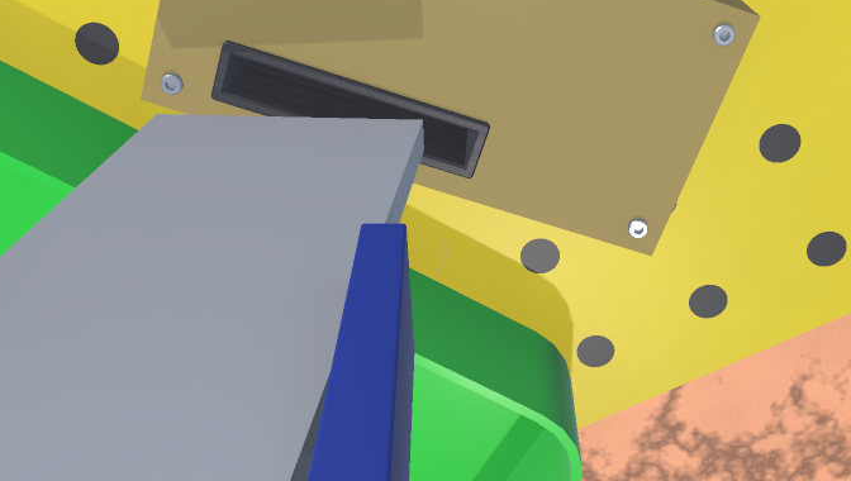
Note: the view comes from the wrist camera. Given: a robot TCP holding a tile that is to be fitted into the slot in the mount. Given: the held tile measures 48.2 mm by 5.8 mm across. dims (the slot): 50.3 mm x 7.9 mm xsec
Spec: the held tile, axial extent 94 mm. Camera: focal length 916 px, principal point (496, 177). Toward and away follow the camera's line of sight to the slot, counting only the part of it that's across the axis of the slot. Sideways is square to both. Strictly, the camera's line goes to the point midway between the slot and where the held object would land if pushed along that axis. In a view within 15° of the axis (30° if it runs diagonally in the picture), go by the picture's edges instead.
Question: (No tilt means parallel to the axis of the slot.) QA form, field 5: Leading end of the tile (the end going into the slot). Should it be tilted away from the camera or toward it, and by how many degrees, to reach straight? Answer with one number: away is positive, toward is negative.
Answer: 3.7°
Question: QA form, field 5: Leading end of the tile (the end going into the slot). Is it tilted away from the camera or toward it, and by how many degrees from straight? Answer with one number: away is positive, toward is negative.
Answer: -3.7°
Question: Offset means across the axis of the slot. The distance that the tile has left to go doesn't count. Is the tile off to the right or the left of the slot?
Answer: It's off to the left.
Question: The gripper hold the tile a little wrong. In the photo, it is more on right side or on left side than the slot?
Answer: Left side
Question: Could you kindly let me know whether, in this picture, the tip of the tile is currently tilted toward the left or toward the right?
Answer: The tip is tilted toward the right.
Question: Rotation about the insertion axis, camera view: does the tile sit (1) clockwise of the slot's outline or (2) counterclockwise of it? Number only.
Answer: 2
